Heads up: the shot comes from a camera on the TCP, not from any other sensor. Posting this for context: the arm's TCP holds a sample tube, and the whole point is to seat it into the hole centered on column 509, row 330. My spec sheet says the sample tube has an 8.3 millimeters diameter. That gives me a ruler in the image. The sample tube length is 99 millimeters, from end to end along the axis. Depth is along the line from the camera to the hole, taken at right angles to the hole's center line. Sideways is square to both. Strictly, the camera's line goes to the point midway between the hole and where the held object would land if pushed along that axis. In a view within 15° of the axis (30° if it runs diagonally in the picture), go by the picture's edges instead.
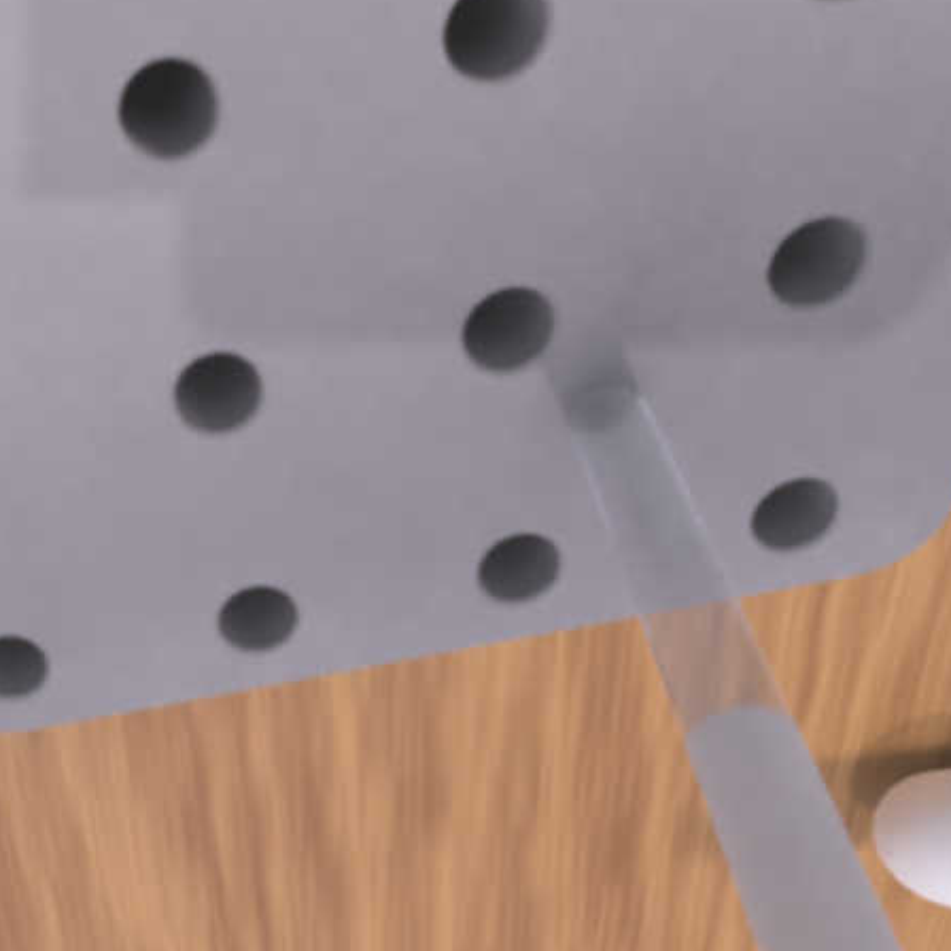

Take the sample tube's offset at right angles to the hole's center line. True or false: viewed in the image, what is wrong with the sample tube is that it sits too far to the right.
True
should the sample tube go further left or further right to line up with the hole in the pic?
further left
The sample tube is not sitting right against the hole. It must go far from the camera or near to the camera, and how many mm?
Near to the camera, by 15.7 mm.
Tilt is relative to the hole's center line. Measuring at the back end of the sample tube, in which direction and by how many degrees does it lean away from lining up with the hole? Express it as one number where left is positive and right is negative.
+12°
